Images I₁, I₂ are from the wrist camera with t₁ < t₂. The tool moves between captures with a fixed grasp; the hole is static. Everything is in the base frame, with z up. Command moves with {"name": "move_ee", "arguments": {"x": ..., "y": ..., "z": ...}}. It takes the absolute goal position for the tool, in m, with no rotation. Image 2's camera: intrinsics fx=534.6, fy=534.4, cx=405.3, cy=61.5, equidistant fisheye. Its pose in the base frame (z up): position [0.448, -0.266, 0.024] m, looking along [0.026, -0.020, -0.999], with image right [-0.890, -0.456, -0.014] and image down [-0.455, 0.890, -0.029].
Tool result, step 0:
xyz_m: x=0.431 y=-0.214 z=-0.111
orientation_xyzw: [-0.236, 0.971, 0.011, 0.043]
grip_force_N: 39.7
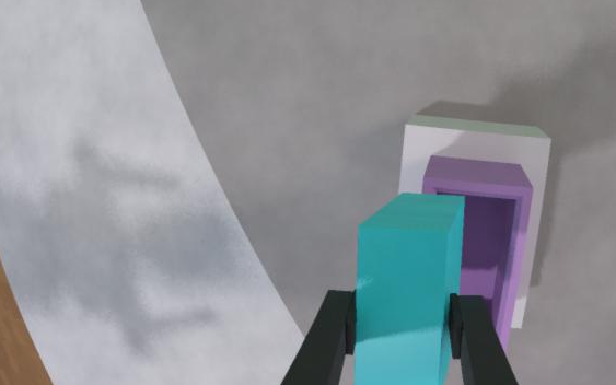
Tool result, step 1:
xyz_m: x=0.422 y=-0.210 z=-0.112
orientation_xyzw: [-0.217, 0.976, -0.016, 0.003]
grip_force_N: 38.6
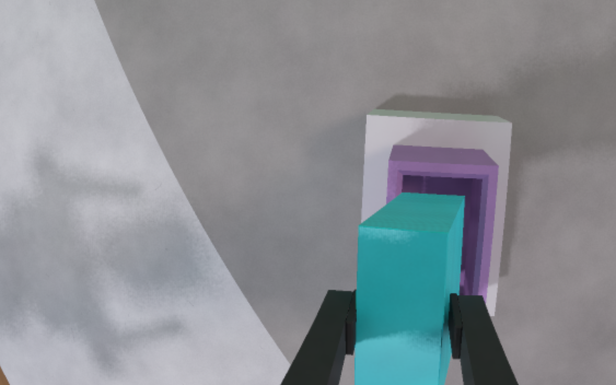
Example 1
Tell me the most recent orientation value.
[-0.217, 0.976, -0.016, 0.003]

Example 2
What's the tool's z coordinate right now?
-0.112

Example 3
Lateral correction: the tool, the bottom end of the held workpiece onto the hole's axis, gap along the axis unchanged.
{"name": "move_ee", "arguments": {"x": 0.419, "y": -0.211, "z": -0.112}}

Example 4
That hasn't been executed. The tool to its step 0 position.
{"name": "move_ee", "arguments": {"x": 0.431, "y": -0.214, "z": -0.111}}
